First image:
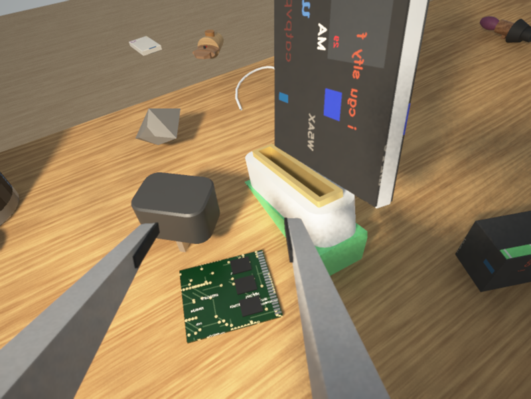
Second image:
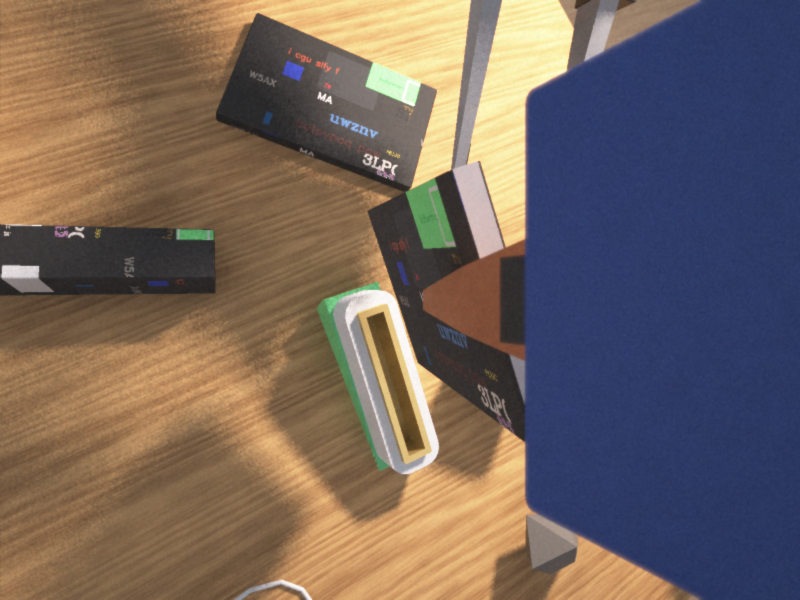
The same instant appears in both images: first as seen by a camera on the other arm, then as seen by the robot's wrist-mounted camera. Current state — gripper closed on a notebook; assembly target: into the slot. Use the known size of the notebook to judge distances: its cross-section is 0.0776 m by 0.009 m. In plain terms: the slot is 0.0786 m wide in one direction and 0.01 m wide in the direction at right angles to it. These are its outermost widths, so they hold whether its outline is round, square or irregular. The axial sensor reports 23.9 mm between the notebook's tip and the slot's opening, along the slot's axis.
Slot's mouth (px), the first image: (291, 168)
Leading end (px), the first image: (323, 170)
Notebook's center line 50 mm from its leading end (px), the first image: (331, 56)
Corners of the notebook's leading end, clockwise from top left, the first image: (276, 147), (287, 144), (389, 203), (375, 207)
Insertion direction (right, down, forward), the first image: [0.17, 0.82, 0.55]
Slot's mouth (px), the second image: (396, 384)
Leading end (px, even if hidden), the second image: (401, 285)
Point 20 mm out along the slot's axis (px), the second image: (411, 391)
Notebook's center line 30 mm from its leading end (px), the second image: (416, 288)
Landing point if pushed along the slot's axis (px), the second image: (383, 285)
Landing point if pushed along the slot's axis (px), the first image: (326, 210)
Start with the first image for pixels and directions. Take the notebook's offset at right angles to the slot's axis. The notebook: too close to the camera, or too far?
Too close
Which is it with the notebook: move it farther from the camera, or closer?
Move it farther from the camera, 50.1 mm.
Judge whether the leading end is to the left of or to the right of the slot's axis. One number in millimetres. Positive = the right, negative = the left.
16.9
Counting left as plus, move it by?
16.9 mm
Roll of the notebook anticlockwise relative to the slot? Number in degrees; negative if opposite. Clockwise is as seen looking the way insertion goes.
2
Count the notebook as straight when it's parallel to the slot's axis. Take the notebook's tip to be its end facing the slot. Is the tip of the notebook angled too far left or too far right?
Too far left
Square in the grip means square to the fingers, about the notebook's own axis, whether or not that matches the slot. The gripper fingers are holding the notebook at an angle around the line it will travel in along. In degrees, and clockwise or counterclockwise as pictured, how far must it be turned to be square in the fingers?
21 degrees, clockwise
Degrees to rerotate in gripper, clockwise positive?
+21°
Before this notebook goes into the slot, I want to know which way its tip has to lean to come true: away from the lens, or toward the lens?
Away from the lens
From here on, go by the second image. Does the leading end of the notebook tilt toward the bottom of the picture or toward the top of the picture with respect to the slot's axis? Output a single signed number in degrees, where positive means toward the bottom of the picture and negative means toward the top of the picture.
-5
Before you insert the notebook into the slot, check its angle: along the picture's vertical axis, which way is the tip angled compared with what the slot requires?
Up
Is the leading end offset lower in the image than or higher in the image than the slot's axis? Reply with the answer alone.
Higher
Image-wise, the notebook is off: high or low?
High
